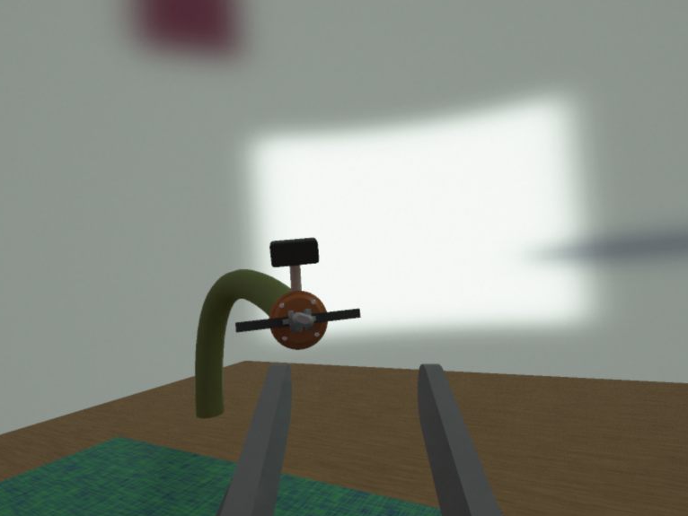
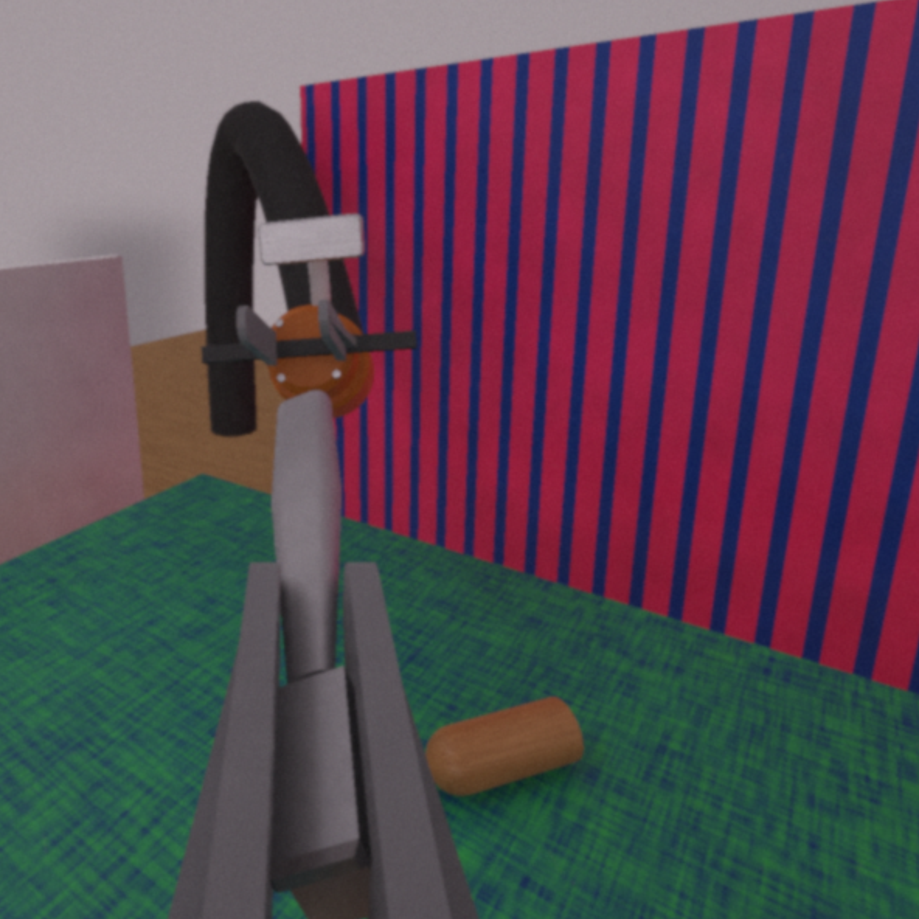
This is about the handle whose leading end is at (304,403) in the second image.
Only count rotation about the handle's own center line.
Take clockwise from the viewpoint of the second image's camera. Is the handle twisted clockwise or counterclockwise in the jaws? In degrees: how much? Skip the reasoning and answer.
counterclockwise, 23°
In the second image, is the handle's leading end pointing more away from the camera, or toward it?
away
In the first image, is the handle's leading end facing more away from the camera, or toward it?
toward
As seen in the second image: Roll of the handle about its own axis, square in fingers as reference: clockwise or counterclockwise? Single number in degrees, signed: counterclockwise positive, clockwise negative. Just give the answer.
23
